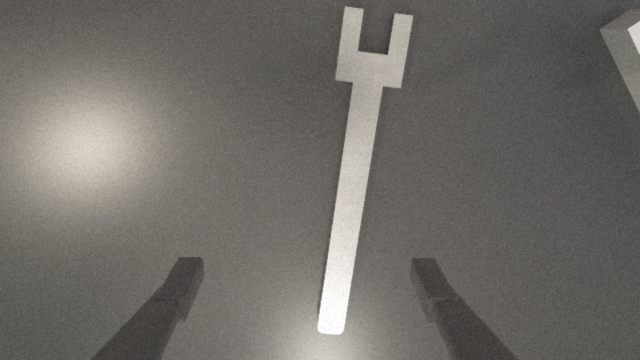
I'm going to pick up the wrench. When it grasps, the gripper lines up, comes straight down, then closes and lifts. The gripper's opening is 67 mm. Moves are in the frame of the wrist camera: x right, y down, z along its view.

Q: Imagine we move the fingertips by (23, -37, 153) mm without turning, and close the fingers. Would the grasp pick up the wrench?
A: Yes
